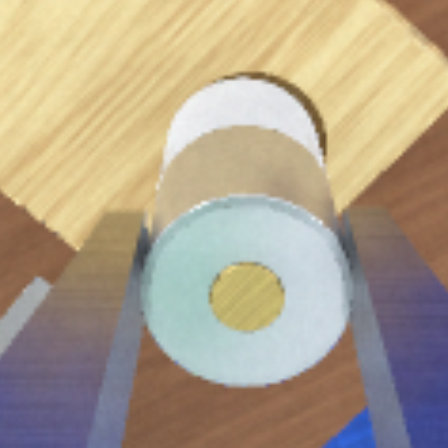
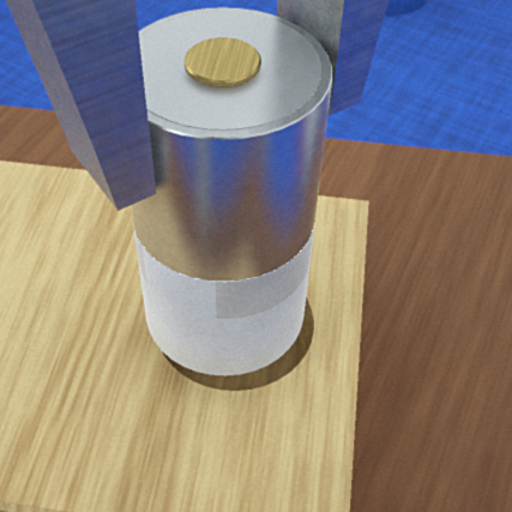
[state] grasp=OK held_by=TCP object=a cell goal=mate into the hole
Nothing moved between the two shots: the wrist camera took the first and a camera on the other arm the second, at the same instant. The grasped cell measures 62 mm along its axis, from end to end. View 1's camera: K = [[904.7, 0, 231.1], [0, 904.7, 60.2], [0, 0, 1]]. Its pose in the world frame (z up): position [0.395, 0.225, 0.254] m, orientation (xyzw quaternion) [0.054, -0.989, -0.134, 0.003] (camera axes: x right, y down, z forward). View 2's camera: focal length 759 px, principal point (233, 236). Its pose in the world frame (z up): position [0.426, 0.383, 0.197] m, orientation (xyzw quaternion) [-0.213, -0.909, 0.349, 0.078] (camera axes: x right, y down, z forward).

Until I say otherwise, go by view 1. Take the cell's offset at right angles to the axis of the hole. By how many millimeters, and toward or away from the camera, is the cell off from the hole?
0.8 mm toward the camera.
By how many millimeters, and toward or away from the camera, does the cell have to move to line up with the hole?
0.8 mm away from the camera.
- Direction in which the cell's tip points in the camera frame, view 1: [0.00, -0.27, 0.96]
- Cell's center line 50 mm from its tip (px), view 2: (223, 122)
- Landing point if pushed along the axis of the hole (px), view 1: (242, 141)
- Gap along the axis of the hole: 5.2 mm
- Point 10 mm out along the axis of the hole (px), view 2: (234, 292)
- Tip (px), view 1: (242, 150)
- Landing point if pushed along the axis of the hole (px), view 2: (225, 323)
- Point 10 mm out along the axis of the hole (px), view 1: (251, 161)
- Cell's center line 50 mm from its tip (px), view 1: (245, 260)
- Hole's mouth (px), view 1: (250, 144)
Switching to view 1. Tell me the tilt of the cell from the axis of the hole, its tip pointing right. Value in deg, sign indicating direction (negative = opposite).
-1
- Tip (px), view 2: (224, 308)
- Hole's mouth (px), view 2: (234, 321)
